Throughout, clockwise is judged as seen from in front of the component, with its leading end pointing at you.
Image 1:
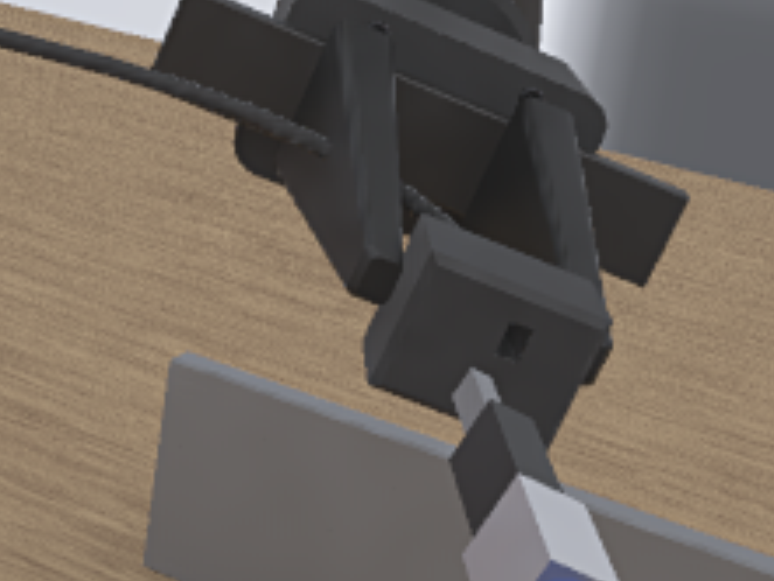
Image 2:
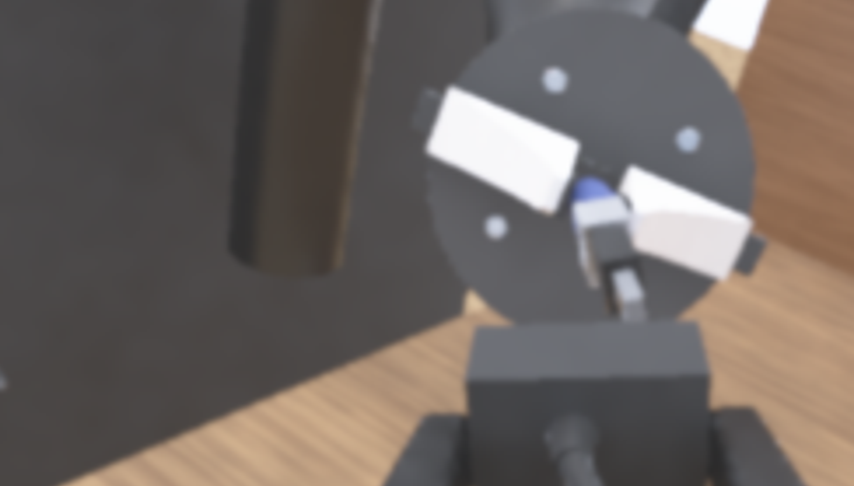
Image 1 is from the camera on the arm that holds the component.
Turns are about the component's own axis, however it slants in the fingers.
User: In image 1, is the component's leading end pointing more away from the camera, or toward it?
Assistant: Away
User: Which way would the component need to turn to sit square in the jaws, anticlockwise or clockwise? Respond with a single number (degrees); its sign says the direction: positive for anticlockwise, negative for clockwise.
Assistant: -32
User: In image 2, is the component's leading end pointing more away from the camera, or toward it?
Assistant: Toward
